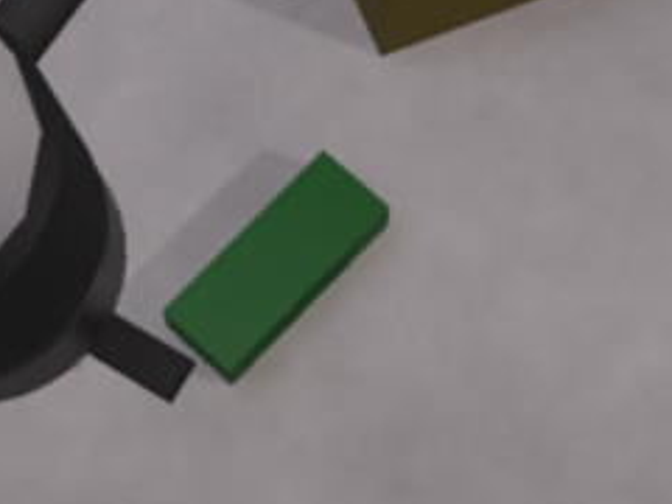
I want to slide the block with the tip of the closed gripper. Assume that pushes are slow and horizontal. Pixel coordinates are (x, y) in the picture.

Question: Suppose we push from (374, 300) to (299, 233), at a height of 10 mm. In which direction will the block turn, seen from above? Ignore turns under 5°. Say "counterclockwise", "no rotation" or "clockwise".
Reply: counterclockwise
